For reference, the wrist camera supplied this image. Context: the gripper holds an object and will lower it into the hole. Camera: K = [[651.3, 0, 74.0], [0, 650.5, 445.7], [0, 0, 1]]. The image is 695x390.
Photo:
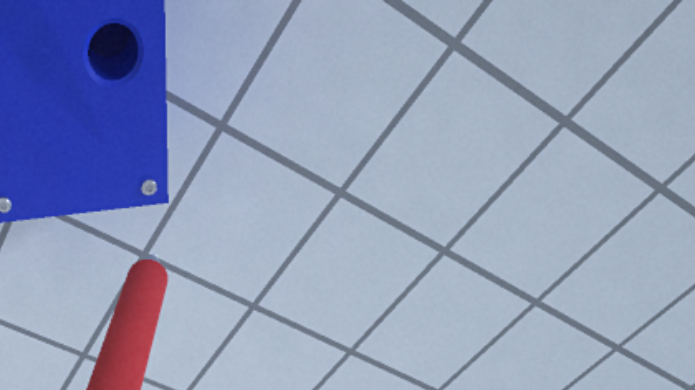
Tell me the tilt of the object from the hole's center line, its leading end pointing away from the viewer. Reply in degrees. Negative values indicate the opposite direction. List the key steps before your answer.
Leading end at (154, 255)
50 mm back along its center line: (125, 351)
If it were straight, that would be at (177, 360)
The difference has a component of 17.1 px toward the viewer
At about 3.69 px/mm, that's 17.1 / 3.69 = 4.6 mm
Its rear end leans asin(4.6 / 50) = 5° that way, so its leading end points away from the viewer
=> 5
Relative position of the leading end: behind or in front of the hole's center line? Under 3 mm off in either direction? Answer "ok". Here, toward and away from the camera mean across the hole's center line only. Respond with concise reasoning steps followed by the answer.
Leading end at (154, 255), hole at (113, 53)
Gap along the axis ≈ 18.7 mm
Pushed straight in, it lands at (148, 226)
Its miss has a component of 174.4 px away from the viewer
Scale that way ≈ 3.73 px/mm
Offset = 174.4 / 3.73 = 46.8 mm
=> behind
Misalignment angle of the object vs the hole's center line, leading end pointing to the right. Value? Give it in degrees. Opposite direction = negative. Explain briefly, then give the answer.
Leading end at (154, 255)
50 mm back along its center line: (125, 351)
If it were straight, that would be at (177, 360)
The difference has a component of 48.6 px to the left
At about 4.57 px/mm, that's 48.6 / 4.57 = 10.6 mm
Its rear end leans asin(10.6 / 50) = 12° that way, so its leading end points to the right
=> 12
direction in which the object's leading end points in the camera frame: [0.22, -0.64, 0.73]
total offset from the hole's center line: 46.8 mm
